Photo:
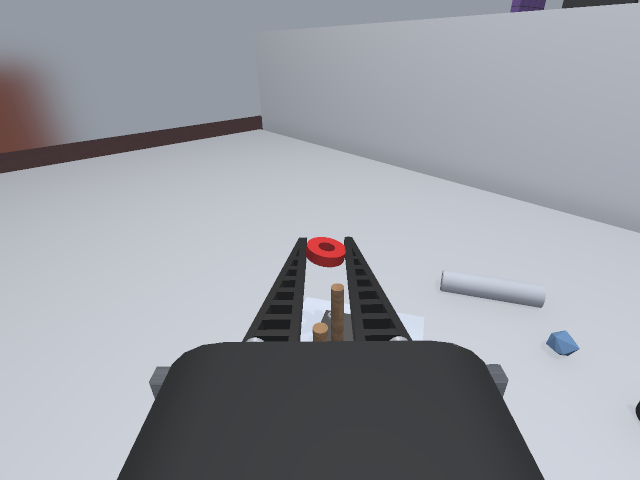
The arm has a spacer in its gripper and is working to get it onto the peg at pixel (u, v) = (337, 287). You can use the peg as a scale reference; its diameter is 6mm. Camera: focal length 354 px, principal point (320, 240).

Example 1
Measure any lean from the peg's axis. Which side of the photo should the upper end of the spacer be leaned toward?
The left.
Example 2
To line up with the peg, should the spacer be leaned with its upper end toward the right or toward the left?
Its upper end should be leaned toward the left.
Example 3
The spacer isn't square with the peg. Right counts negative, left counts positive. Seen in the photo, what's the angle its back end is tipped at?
-10°
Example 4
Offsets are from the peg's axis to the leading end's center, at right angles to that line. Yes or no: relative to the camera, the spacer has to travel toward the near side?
Yes
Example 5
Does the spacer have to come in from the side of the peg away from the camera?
Yes
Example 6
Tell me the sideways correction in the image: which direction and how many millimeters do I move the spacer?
Right, 5.8 mm
